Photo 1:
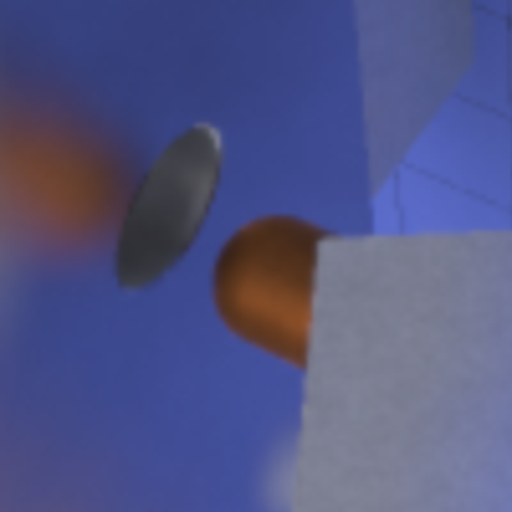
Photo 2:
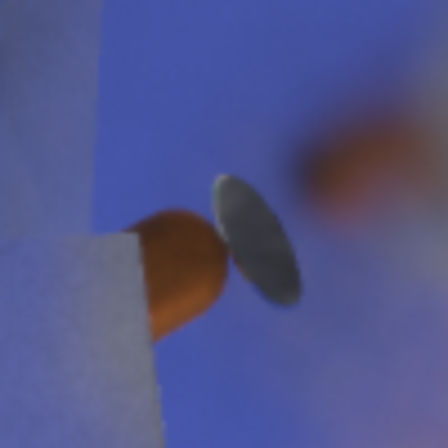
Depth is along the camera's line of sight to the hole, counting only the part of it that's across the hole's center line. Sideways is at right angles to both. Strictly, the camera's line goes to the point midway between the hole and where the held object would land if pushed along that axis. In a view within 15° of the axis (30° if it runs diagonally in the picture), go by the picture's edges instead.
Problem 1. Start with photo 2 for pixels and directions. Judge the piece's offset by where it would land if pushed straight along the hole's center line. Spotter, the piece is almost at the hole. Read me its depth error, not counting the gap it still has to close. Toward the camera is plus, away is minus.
+1.5 mm
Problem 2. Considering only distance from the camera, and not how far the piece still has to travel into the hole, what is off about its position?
It is too close to the camera
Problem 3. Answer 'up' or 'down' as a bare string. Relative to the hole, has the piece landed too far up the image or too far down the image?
up
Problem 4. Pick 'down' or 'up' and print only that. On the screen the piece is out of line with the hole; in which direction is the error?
up
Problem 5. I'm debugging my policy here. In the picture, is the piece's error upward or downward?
Upward
